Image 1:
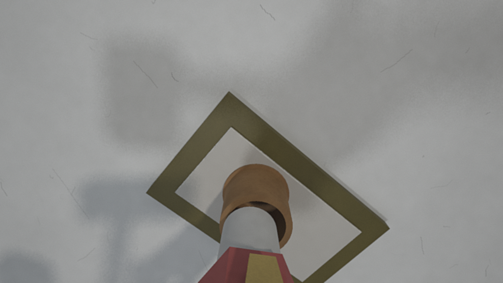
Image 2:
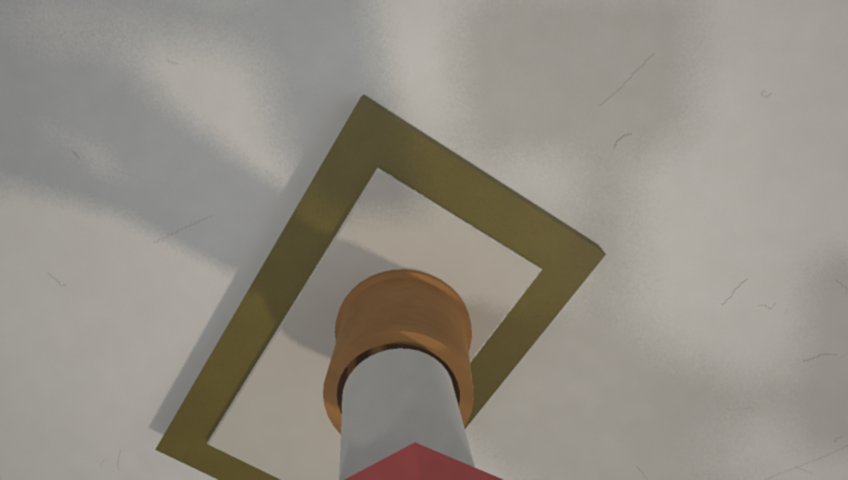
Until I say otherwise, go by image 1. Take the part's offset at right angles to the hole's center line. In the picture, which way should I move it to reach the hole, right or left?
right
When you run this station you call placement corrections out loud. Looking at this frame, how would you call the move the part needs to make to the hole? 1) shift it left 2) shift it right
2
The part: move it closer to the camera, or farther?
Farther
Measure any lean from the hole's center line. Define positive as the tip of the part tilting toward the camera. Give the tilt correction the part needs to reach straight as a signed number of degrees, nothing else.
7
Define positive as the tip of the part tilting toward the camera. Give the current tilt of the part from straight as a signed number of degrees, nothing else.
-7
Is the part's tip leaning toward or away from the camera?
It's leaning away from the camera.
